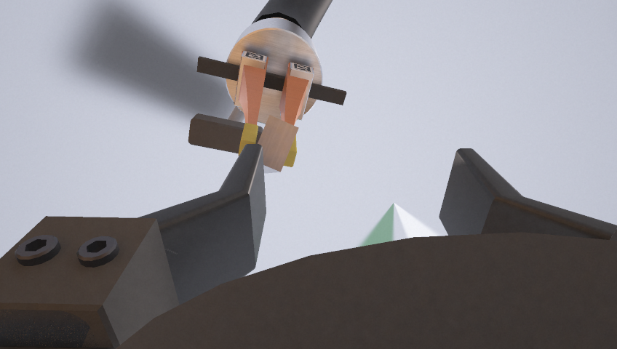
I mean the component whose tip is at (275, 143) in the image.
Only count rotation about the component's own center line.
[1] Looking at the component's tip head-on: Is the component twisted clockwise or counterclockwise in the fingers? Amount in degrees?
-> clockwise, 12 degrees
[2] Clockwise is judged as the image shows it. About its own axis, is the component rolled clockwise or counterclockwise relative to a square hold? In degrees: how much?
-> clockwise, 12 degrees
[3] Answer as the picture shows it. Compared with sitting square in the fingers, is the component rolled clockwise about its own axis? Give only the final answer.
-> yes
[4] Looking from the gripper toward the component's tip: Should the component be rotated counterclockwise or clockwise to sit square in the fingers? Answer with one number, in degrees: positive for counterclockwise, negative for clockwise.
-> -12
